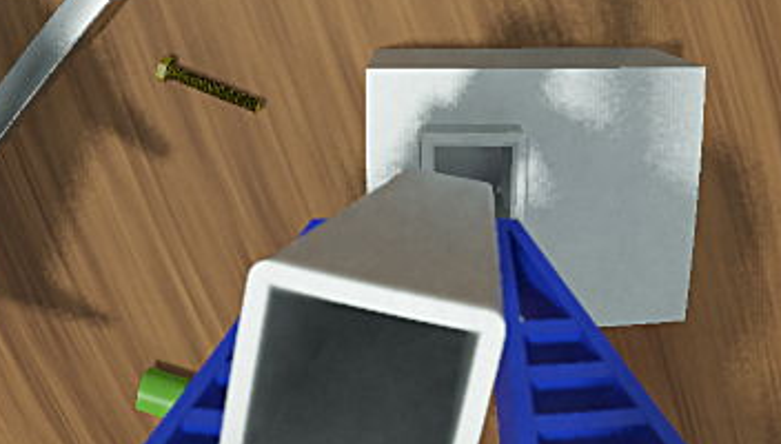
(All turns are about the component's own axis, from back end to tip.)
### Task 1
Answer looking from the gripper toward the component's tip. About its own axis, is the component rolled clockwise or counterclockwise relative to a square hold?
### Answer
Clockwise
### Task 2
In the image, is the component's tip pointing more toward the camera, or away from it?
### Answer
Away
